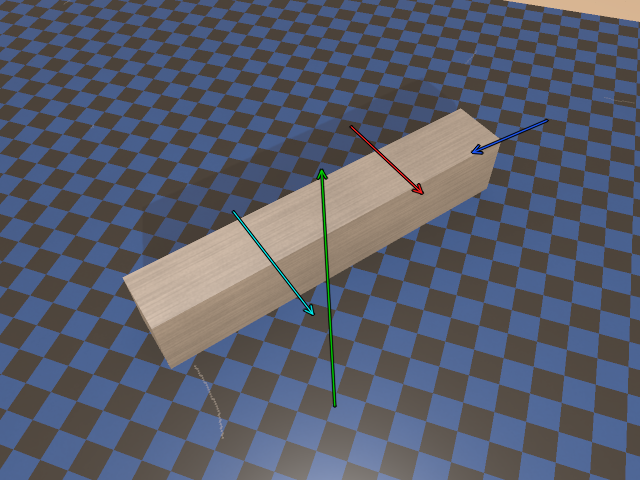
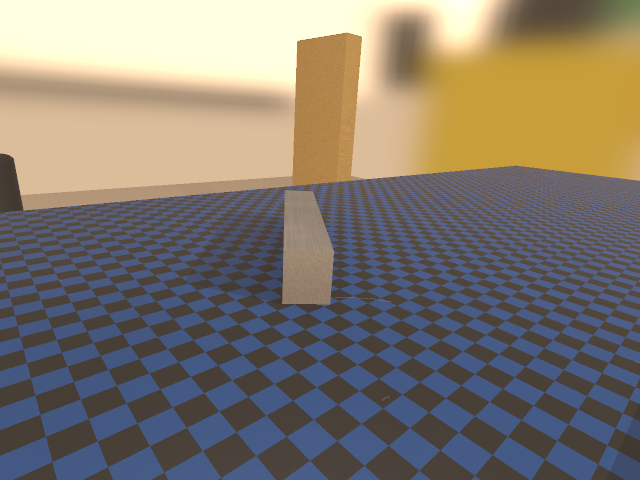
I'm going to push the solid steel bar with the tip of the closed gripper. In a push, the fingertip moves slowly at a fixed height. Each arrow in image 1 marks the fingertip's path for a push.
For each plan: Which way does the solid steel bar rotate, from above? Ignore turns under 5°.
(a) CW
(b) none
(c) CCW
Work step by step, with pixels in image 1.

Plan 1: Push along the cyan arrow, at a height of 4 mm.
Center of mass: (328, 227)
Path: (233, 211) to (312, 314)
Looking along the push, its line passes 21 mm right of the center of mass.
Pushing on the right turns it counterclockwise.
Answer: c
